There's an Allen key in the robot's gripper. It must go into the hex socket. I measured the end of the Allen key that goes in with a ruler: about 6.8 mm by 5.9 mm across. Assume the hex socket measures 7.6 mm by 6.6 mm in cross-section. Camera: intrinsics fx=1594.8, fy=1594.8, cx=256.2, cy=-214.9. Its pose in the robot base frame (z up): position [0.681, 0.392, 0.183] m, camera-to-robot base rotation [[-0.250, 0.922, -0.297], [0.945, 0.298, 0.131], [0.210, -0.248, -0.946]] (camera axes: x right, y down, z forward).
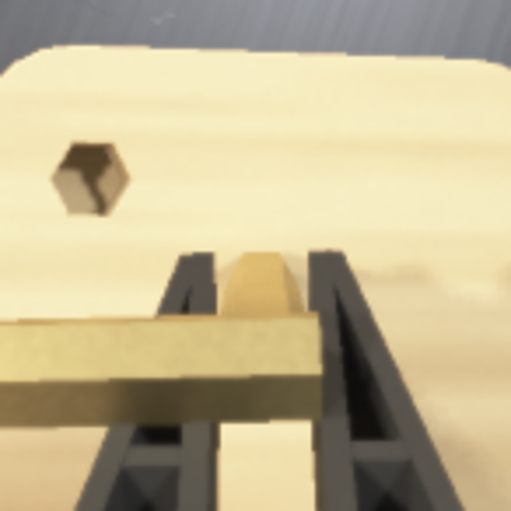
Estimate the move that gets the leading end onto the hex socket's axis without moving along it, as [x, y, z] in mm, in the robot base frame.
[-5.1, -18.0, 0.0]
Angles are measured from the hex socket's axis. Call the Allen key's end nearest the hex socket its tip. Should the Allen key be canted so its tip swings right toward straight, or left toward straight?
Left
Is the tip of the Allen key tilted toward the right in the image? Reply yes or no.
yes
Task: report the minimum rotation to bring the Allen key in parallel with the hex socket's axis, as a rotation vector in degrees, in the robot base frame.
[-11, -5, 0]
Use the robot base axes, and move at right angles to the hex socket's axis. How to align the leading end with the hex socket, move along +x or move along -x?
-x
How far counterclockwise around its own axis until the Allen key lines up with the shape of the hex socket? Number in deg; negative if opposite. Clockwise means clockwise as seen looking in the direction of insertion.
-2
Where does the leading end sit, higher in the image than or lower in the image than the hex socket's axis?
lower
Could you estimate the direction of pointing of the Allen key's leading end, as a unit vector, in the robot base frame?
[-0.10, 0.19, -0.98]
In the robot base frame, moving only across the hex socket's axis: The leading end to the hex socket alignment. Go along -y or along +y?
-y
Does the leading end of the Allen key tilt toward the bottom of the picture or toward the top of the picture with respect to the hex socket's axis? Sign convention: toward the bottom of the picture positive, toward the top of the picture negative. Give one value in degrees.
-2
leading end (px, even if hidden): [262, 284]
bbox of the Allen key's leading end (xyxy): [232, 256, 291, 313]
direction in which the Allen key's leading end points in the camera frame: [0.00, 0.21, 0.98]
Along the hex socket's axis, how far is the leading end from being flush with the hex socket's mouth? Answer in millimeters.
Unclear when looking along the axis: about 0 to 6 mm. A side view would settle it.
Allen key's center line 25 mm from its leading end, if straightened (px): [329, 299]
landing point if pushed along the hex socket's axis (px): [260, 284]
